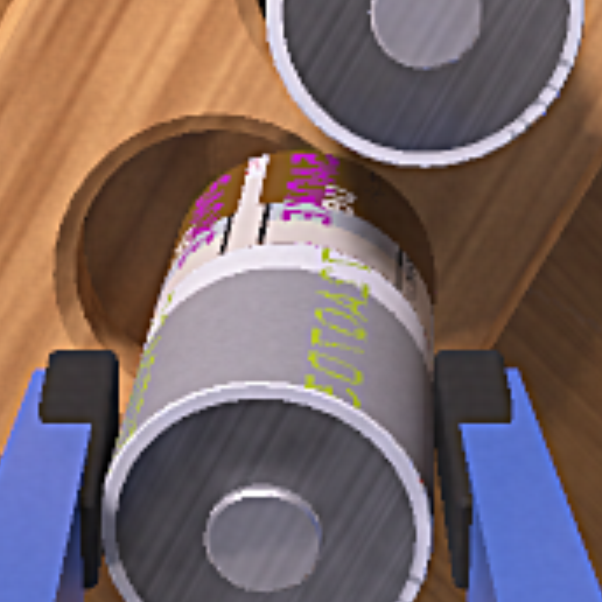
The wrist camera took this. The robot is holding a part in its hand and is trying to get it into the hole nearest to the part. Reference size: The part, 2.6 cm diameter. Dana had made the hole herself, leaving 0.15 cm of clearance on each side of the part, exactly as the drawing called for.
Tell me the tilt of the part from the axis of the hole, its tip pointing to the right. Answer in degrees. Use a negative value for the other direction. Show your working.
Tip at (303,272)
50 mm back along its center line: (264,534)
If it were straight, that would be at (317,443)
The difference has a component of 52.7 px to the left
At about 13.02 px/mm, that's 52.7 / 13.02 = 4.0 mm
Its back end leans asin(4.0 / 50) = 5° that way, so its tip points to the right
Answer: +5
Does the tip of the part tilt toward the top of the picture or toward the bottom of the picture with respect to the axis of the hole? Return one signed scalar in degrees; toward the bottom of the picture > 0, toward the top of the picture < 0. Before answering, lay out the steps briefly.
Tip at (303,272)
50 mm back along its center line: (264,534)
If it were straight, that would be at (317,443)
The difference has a component of 94.9 px toward the bottom of the picture
At about 12.32 px/mm, that's 94.9 / 12.32 = 7.7 mm
Its back end leans asin(7.7 / 50) = 9° that way, so its tip points toward the top of the picture
Answer: -9
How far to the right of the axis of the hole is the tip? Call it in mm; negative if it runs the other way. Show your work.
Tip at (303,272), hole at (216,273)
Gap along the axis ≈ 3.7 mm
Pushed straight in, it lands at (302,262)
Its miss has a component of 86.6 px to the right
Scale that way ≈ 9.92 px/mm
Offset = 86.6 / 9.92 = 8.7 mm
Answer: +8.7
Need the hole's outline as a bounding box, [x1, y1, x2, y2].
[74, 134, 358, 409]
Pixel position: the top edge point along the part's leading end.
(302,149)
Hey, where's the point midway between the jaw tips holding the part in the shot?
(275,390)
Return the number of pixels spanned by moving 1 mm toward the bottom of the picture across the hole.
9.6
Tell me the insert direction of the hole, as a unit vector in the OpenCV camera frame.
[-0.01, -0.21, 0.98]
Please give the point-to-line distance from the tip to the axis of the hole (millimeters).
8.8 mm
